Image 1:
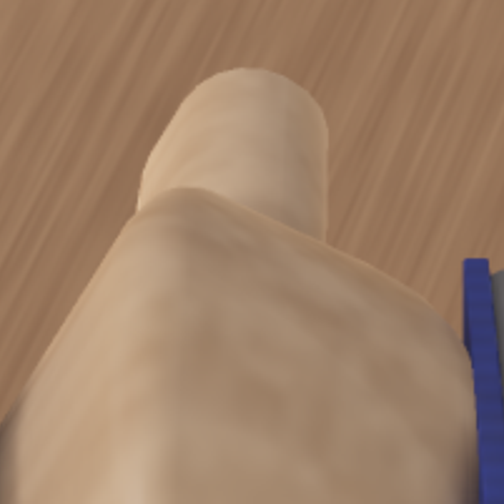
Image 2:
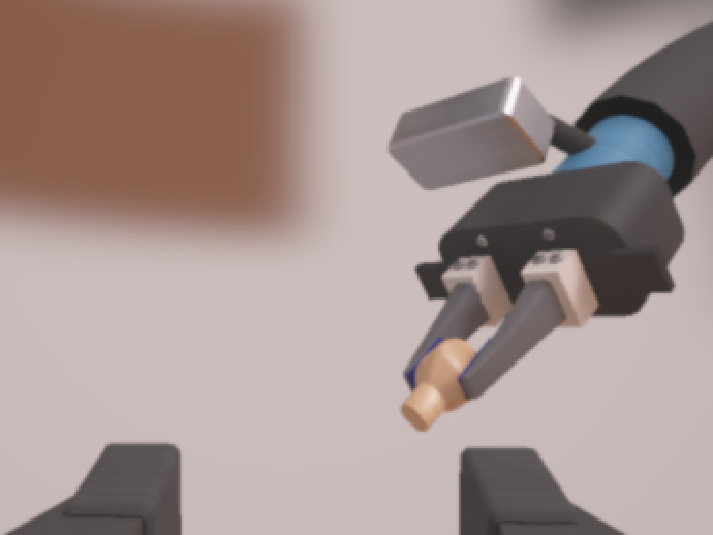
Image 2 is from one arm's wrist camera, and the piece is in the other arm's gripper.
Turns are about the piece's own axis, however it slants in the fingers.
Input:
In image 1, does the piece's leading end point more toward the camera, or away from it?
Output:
away
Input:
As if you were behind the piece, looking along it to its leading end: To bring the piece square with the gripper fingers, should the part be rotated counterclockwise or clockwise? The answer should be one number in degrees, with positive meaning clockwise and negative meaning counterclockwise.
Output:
-30.1
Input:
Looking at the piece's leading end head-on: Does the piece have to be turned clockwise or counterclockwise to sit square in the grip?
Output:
clockwise
